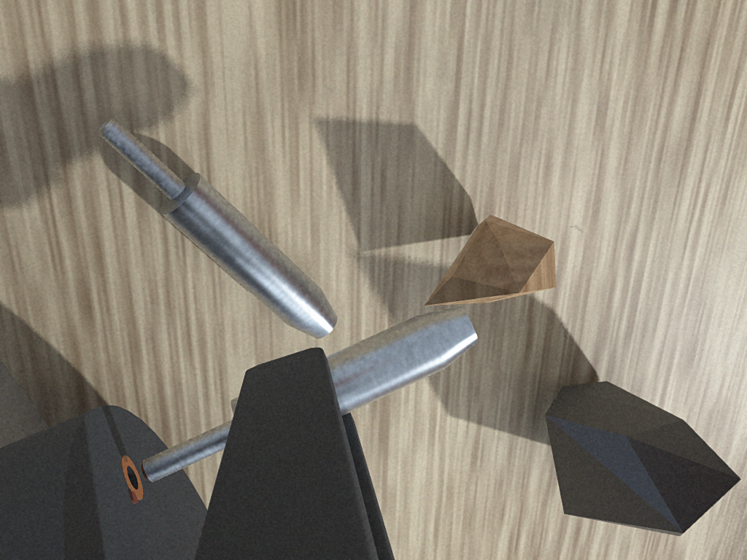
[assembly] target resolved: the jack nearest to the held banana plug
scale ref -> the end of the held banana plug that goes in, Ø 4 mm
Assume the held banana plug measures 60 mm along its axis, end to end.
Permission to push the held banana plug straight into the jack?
Yes. It's lined up and straight, so slide it straight in.
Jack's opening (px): [132, 477]
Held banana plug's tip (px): [145, 472]
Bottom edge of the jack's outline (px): [136, 489]
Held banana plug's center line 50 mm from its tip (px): [417, 348]
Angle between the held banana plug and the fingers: 98.8°
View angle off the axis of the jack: 73.9°
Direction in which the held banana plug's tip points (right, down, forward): [-0.91, 0.41, -0.04]
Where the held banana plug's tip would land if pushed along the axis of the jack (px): [132, 477]
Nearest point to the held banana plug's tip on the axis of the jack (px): [145, 472]
